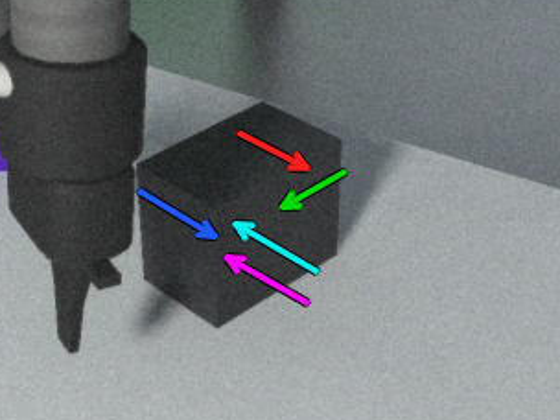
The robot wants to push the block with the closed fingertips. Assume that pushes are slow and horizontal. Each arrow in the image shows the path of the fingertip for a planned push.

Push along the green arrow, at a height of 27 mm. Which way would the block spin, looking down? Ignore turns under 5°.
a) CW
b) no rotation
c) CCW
b
